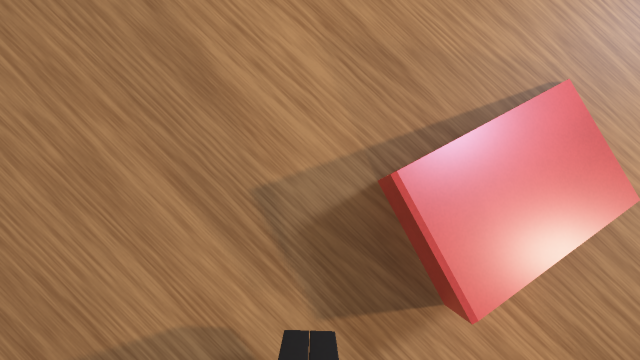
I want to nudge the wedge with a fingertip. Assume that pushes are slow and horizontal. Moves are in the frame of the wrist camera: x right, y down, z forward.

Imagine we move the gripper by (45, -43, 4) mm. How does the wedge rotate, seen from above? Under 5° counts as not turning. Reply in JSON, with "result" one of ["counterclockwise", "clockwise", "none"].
{"result": "clockwise"}

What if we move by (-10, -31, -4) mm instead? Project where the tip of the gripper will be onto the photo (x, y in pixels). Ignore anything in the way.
(270, 244)
